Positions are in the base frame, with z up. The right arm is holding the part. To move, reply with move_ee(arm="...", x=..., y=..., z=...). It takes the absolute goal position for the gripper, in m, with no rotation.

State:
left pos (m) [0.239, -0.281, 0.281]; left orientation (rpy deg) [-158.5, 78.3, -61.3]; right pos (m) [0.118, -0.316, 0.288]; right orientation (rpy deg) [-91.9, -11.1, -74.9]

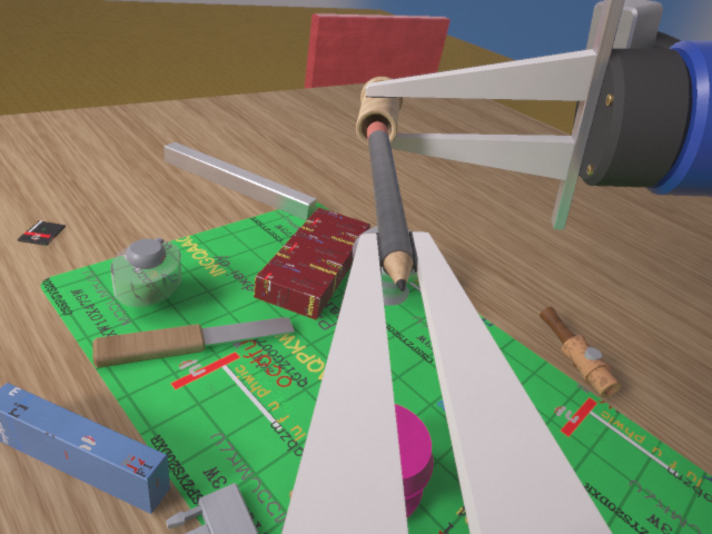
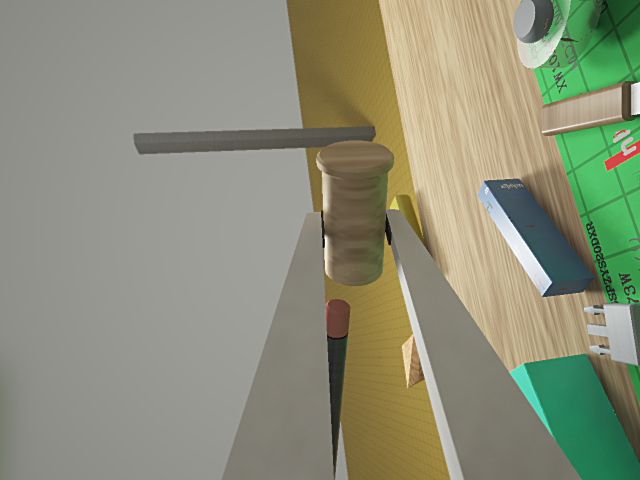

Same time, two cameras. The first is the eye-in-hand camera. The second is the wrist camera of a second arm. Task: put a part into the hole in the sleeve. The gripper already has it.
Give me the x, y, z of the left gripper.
[0.239, -0.281, 0.281]
